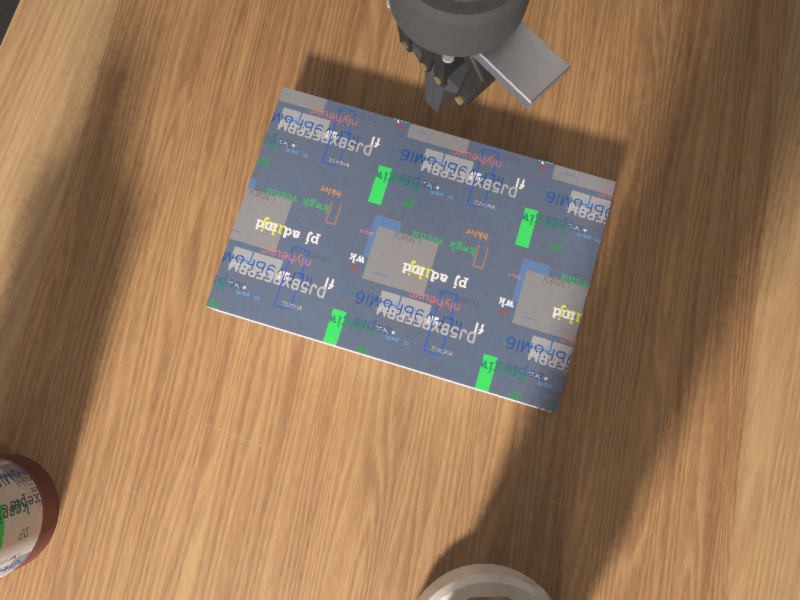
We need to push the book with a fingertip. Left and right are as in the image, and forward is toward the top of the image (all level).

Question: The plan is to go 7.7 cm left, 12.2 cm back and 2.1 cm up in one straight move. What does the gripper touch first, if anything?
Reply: Nothing
